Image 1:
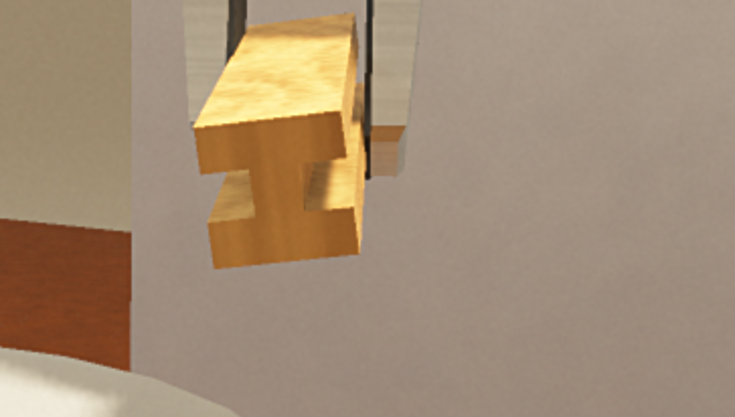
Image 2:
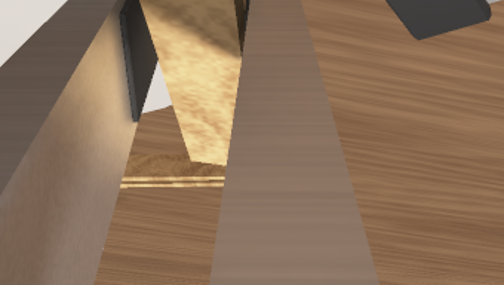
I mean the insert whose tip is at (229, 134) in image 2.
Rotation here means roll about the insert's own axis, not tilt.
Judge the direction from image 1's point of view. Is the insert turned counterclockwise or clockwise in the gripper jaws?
counterclockwise
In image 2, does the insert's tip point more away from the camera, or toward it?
away
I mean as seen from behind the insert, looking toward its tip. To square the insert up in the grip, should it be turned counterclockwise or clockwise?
counterclockwise
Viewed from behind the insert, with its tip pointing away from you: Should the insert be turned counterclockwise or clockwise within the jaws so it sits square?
counterclockwise
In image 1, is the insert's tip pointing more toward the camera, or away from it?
toward
